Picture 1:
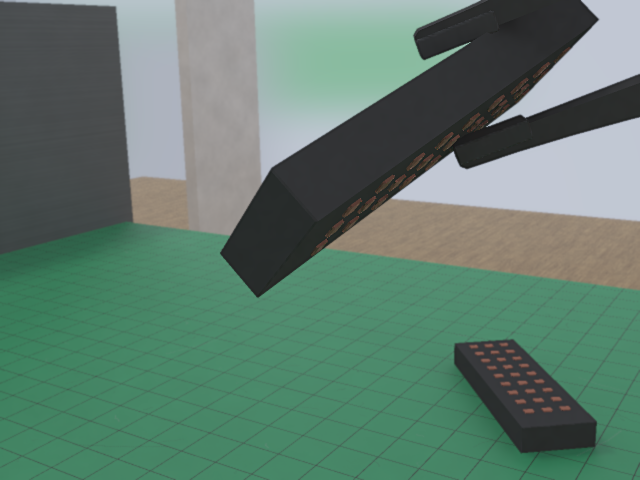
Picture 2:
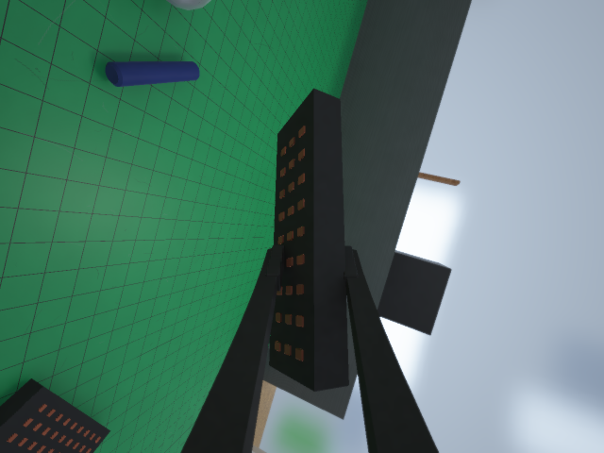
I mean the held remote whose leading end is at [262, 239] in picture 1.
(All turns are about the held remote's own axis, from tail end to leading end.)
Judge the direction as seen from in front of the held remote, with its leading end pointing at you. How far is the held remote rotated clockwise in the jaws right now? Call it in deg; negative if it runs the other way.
-30
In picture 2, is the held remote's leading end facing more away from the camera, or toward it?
away
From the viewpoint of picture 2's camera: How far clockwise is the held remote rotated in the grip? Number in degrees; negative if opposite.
30
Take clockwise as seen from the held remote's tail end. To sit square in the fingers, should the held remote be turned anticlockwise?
yes
